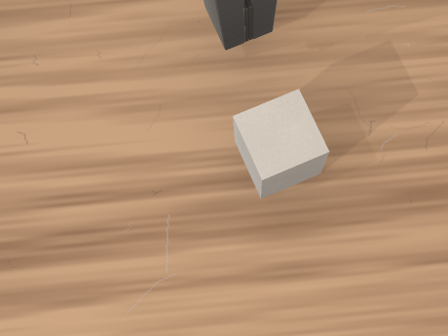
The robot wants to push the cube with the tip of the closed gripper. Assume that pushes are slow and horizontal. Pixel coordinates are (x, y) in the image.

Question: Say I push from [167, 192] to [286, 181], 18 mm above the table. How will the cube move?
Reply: It slides, and turns counterclockwise by about 25° (seen from above).

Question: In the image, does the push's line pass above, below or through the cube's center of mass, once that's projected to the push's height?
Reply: Below it

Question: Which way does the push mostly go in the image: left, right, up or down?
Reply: right
